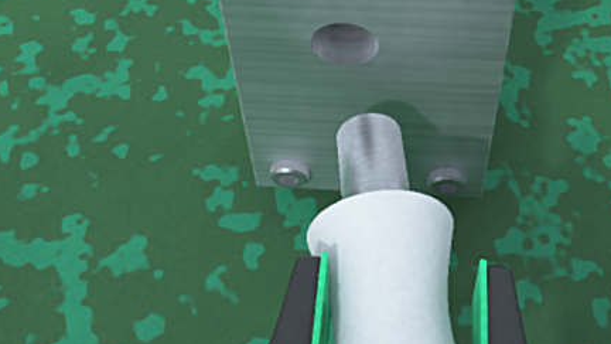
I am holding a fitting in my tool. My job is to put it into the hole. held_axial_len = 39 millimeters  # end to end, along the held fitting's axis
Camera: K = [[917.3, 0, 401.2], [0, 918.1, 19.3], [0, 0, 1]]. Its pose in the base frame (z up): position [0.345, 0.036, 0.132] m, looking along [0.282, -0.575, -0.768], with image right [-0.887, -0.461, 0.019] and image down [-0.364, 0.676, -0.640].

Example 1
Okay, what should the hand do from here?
Tilt the fitting's tail end 9° left and 6° farther from the camera, pivoting on its leading end. Move the fitting 4 mm left and 9 mm closer to the camera. Then slide it straight in.

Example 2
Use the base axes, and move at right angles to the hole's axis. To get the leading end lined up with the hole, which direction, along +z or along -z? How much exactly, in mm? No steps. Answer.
+z, 9 mm

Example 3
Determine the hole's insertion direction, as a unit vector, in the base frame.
[0.42, -0.91, 0.00]

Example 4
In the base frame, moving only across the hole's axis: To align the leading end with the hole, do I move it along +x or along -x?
+x

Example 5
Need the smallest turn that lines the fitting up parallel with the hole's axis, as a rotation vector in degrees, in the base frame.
[-5, -2, -9]

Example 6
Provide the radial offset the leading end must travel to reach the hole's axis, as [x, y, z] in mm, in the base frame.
[2.9, 1.3, 9.5]
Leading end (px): [368, 132]
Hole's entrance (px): [344, 44]
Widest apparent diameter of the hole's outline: 68 px
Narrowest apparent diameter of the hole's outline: 42 px
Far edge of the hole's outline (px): [343, 65]
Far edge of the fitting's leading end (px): [366, 152]
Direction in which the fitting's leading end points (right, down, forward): [-0.12, -0.70, 0.70]
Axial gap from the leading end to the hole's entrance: 6 mm
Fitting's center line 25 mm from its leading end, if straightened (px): [352, 332]
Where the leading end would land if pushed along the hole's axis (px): [371, 91]
